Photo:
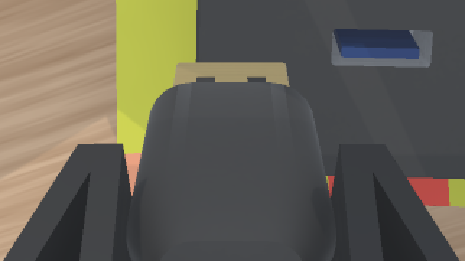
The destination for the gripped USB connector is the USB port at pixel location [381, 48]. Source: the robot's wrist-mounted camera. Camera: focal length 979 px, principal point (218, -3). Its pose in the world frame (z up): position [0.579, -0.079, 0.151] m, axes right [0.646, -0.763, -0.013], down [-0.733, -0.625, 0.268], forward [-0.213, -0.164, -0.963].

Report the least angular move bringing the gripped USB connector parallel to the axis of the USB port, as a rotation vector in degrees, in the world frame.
[0, 0, 0]
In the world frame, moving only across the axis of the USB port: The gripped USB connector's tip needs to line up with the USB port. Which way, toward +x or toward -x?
+x
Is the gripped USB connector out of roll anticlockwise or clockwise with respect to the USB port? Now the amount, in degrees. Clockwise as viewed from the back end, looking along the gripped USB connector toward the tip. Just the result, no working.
anticlockwise, 1 deg
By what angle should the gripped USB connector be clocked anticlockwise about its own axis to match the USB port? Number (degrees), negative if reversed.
-1
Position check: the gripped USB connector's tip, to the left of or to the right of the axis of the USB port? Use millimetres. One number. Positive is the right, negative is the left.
-17.9
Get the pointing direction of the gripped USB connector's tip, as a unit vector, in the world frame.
[0.00, 0.00, -1.00]
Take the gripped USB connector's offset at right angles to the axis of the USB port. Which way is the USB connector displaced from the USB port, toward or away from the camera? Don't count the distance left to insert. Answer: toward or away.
toward
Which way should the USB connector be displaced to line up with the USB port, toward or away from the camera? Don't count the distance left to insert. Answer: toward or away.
away
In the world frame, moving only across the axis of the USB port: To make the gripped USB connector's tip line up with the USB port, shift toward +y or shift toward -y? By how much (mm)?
-y, 14.4 mm
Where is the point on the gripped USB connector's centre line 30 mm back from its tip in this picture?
(231, 212)
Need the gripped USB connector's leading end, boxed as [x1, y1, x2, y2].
[176, 62, 286, 100]
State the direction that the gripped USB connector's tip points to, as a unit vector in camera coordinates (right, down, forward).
[0.01, -0.27, 0.96]
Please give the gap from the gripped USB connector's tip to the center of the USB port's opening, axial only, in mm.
12.9 mm
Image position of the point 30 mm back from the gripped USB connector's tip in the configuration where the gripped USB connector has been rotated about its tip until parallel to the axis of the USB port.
(231, 212)
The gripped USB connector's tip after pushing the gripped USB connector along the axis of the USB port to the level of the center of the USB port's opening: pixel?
(231, 44)
